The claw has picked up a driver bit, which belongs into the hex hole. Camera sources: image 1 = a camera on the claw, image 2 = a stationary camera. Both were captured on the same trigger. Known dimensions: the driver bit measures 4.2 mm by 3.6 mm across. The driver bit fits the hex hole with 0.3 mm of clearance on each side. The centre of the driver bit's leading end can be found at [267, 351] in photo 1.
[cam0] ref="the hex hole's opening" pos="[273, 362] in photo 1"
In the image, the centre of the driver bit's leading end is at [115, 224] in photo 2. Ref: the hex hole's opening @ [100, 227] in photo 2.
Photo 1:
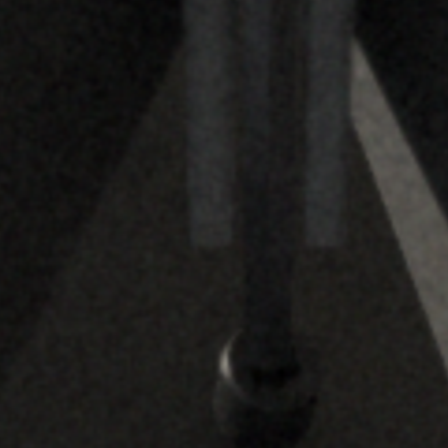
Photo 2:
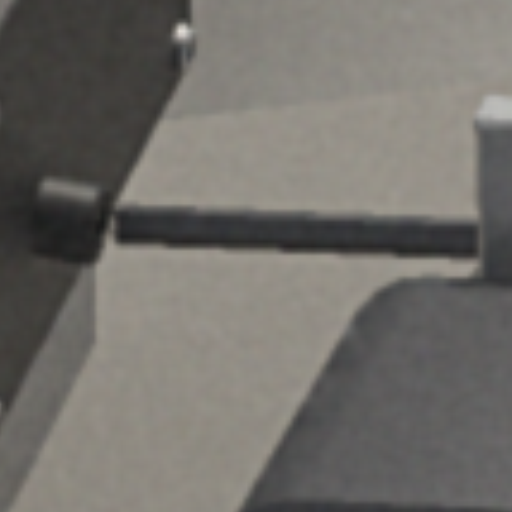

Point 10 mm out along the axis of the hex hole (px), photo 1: [291, 281]
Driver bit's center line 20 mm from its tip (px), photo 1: [268, 173]
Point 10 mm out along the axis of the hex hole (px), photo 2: [198, 245]
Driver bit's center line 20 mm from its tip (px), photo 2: [313, 232]
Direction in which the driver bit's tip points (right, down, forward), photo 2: [-0.98, -0.03, 0.17]
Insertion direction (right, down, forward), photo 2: [-0.97, -0.17, 0.16]
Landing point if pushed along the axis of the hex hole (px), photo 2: [100, 221]
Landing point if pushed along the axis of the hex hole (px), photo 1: [264, 363]

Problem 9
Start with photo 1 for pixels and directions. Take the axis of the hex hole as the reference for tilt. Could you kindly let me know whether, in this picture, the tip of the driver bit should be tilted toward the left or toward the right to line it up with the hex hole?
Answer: The tip should be tilted toward the left.

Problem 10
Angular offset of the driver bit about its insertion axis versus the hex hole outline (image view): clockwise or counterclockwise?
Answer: clockwise

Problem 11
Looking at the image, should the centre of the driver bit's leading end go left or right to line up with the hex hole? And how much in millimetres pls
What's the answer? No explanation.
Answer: 0.6 mm right

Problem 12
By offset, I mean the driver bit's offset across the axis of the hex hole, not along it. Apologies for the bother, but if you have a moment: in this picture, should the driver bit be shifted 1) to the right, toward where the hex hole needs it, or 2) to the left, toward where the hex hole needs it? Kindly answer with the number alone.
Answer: 1

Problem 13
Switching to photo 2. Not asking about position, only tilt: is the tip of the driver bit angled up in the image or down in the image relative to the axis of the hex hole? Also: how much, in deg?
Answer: 7.8° down

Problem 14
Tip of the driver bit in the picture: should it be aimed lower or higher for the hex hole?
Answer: higher
